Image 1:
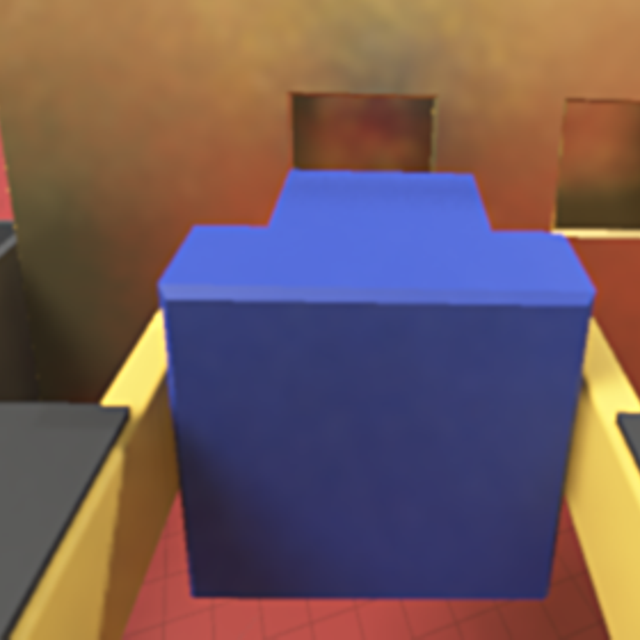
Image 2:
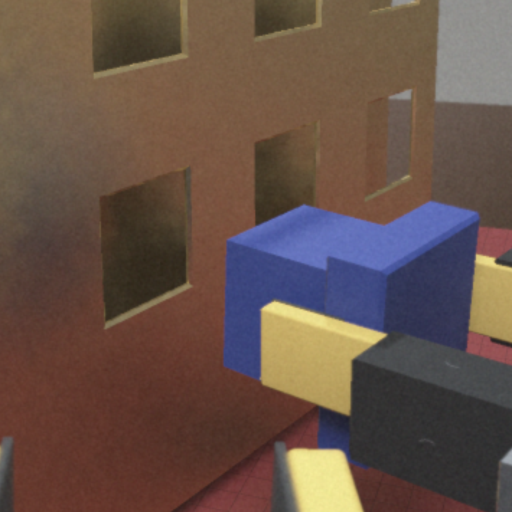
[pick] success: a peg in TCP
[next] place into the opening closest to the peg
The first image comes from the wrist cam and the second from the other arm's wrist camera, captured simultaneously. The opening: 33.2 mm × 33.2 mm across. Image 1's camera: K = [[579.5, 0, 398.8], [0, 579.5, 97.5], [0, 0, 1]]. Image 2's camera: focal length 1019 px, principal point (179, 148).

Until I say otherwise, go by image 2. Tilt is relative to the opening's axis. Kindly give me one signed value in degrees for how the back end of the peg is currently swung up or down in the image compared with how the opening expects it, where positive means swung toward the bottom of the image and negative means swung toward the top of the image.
+2°
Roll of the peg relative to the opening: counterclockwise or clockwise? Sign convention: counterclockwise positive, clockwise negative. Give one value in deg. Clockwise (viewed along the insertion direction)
0
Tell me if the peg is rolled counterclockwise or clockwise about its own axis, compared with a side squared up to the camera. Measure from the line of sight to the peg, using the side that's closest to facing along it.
Counterclockwise
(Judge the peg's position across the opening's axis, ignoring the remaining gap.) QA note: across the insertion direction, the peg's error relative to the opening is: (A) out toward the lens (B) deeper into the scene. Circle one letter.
B
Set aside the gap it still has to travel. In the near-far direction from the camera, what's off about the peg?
It's too far from the camera.
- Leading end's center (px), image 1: (379, 252)
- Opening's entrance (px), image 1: (362, 165)
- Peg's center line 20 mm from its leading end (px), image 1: (377, 324)
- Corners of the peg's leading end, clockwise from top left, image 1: (290, 170), (472, 174), (460, 326), (293, 324)
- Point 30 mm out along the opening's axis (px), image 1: (355, 223)
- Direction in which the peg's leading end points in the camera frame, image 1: [-0.02, -0.29, 0.96]
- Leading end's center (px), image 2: (264, 283)
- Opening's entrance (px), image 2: (149, 244)
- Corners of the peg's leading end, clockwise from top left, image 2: (226, 240), (303, 204), (298, 320), (223, 366)
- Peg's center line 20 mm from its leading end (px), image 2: (335, 306)
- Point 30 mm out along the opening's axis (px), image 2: (241, 270)
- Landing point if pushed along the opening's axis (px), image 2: (161, 253)
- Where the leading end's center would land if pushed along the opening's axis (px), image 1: (381, 181)
